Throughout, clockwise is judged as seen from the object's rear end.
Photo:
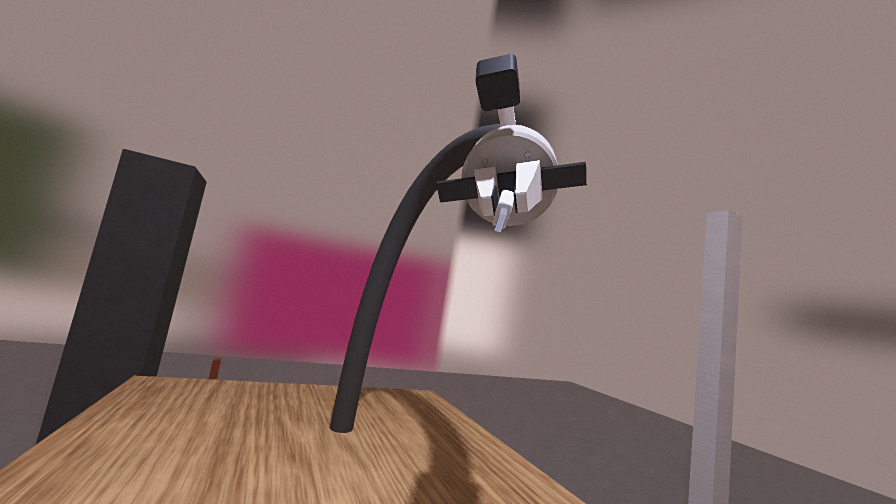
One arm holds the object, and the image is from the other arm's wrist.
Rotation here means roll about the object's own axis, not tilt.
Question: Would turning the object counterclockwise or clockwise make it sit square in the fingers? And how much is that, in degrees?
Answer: 24° clockwise
